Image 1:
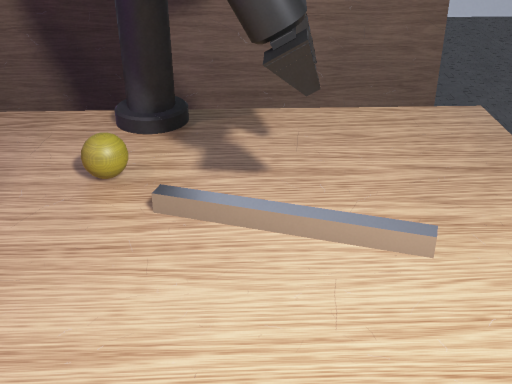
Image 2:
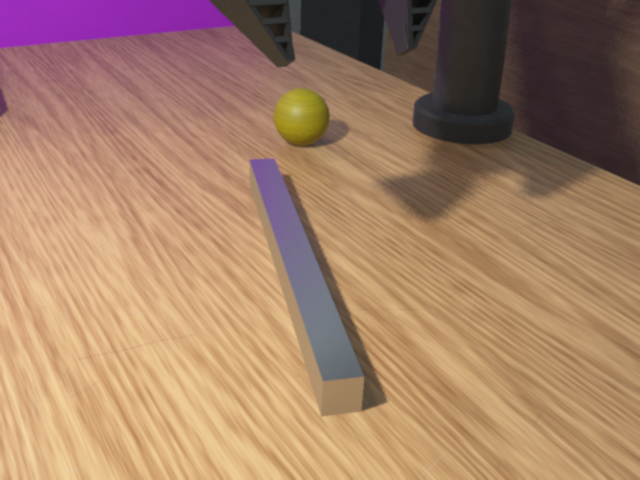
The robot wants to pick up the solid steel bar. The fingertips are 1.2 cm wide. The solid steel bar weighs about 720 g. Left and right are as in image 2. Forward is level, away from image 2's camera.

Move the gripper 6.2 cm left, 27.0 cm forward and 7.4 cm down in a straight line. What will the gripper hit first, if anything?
Nothing
